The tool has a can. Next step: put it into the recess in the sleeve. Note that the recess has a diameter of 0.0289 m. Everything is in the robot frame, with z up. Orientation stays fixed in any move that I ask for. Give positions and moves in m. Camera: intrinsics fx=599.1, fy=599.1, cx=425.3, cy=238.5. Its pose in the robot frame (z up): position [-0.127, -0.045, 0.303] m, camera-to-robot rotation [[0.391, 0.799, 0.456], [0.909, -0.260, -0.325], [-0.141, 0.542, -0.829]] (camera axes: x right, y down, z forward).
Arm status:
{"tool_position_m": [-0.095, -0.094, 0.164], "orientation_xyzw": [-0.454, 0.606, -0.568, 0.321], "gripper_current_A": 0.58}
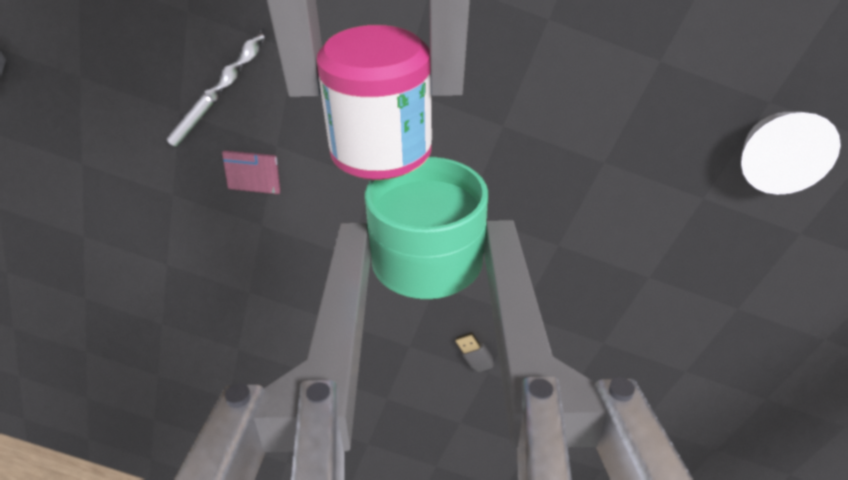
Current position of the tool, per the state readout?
[-0.095, -0.094, 0.164]

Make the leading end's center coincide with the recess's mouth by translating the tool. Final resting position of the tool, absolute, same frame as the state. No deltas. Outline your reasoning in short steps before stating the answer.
Now at [-0.095, -0.094, 0.164]
Move by [0.011, 0.009, 0.006]
x: -0.095 + 0.011 = -0.084
y: -0.094 + 0.009 = -0.085
z: 0.164 + 0.006 = 0.170
Final answer: [-0.084, -0.085, 0.170]

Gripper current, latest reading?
0.58 A

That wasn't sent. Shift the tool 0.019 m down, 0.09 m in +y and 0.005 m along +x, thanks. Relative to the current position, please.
[0.005, 0.090, -0.019]
